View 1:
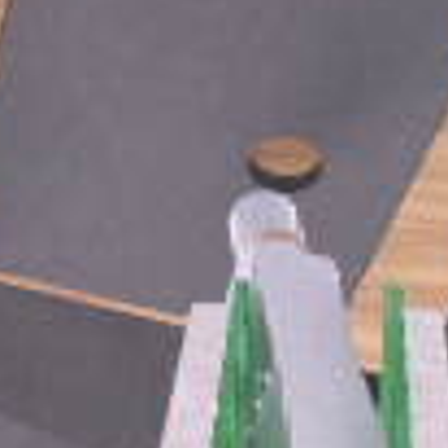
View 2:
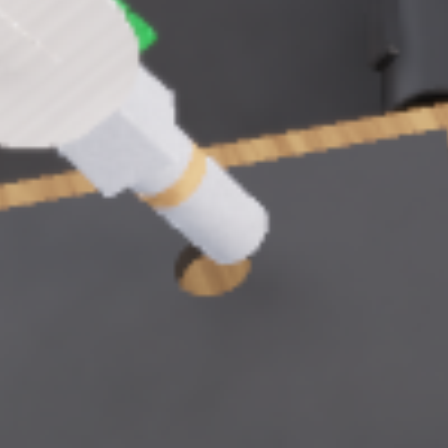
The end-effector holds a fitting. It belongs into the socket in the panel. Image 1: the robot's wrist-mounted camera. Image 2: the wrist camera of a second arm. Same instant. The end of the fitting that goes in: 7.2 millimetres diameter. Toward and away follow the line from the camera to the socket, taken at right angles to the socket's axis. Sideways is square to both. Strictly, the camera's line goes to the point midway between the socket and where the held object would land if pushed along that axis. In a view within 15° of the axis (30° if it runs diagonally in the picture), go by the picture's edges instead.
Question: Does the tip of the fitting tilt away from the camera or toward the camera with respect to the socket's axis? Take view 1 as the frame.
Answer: away

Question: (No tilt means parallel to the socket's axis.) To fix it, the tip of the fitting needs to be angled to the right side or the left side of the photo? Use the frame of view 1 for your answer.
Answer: It needs to be angled to the right side.

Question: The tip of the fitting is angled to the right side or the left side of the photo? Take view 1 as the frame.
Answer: It is angled to the left side.

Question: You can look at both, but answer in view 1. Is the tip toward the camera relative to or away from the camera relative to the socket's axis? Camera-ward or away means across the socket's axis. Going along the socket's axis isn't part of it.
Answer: away

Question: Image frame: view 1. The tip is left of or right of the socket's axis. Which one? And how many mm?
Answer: 1.9 mm left

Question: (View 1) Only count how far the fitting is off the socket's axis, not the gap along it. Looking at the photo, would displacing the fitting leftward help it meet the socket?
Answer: No
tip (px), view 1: (263, 222)
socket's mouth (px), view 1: (285, 166)
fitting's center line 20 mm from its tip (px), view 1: (283, 305)
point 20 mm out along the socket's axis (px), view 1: (277, 306)
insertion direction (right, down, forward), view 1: [0.03, -0.73, 0.68]
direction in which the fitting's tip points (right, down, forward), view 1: [-0.12, -0.43, 0.89]
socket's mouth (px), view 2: (212, 265)
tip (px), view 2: (238, 234)
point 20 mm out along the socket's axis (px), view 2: (165, 133)
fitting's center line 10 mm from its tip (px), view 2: (178, 179)
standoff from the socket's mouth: 5.1 mm
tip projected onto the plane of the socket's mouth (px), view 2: (248, 266)
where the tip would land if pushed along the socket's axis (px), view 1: (265, 188)
